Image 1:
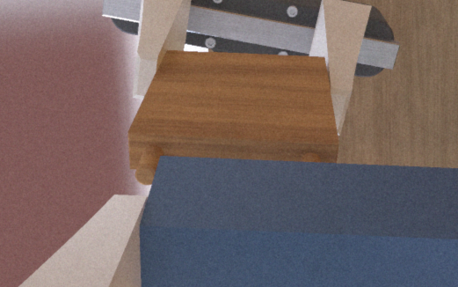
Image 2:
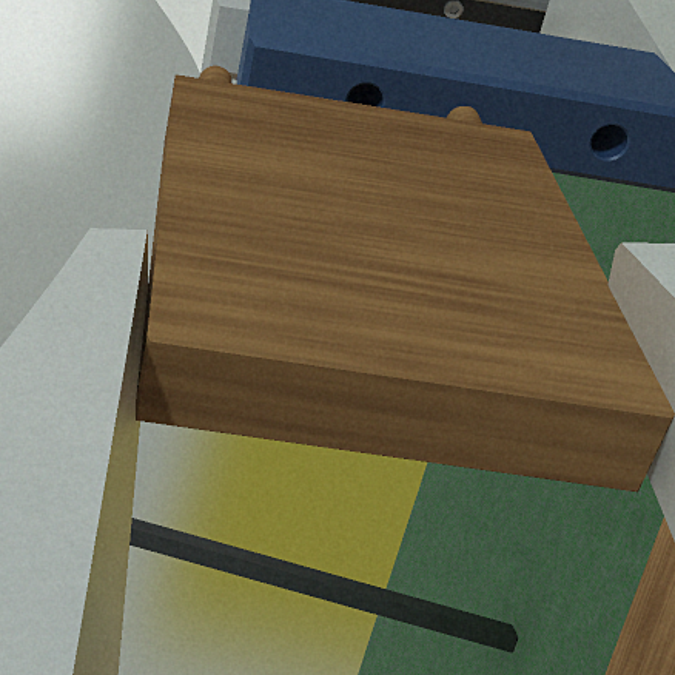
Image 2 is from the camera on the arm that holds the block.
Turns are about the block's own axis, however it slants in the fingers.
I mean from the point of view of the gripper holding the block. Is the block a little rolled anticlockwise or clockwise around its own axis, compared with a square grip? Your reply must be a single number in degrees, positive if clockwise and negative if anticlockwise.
+8
